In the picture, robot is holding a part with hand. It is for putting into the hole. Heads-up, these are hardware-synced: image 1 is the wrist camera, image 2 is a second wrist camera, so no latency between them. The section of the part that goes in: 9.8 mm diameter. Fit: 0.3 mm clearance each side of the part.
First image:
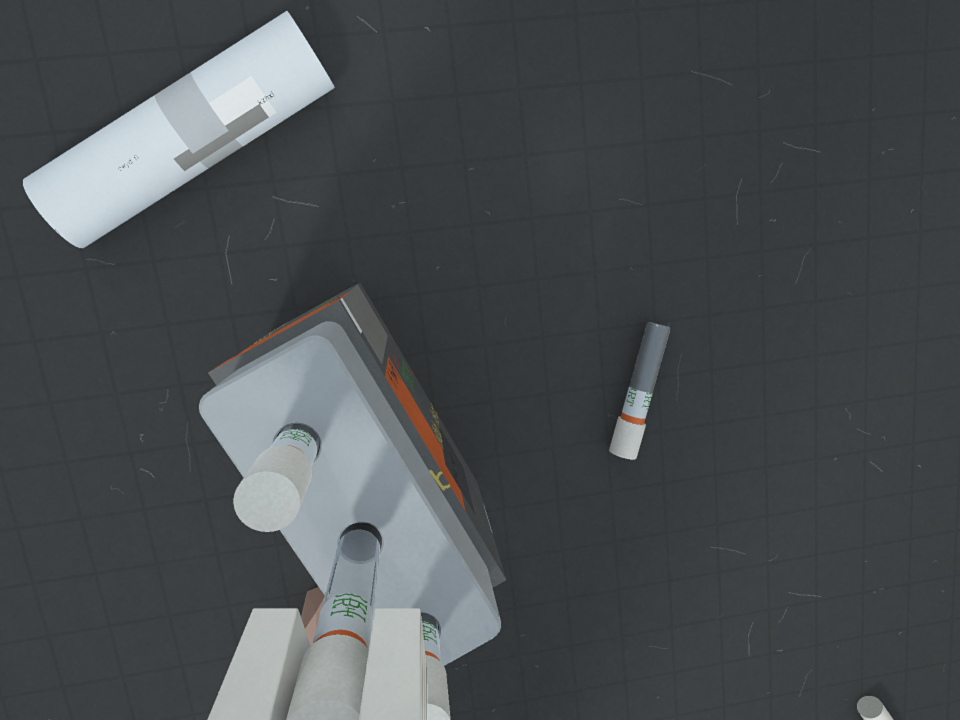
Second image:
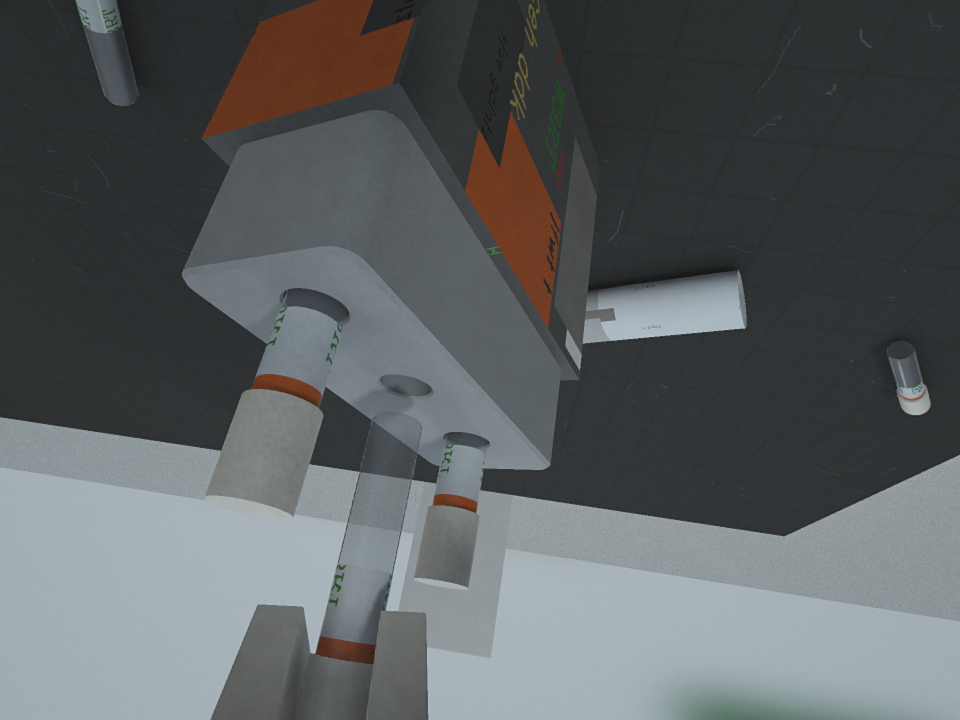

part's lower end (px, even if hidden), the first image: [359, 547]
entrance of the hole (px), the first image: [360, 542]
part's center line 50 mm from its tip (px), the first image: [330, 702]
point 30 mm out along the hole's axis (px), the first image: [349, 616]
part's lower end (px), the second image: [398, 420]
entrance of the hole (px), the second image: [405, 387]
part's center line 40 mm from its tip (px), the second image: [347, 647]
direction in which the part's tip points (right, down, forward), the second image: [0.15, -0.89, 0.43]
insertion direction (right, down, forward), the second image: [0.16, -0.88, 0.44]
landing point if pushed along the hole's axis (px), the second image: [405, 391]
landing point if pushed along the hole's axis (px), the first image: [361, 534]
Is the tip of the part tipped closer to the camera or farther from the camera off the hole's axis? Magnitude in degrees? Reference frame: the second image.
closer, 1°
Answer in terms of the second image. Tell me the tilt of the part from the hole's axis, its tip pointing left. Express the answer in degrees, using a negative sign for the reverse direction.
1
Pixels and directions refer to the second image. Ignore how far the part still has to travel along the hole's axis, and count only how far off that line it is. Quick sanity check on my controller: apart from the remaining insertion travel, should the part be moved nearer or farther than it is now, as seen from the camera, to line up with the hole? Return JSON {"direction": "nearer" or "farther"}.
{"direction": "nearer"}
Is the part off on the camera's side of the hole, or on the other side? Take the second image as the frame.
the other side
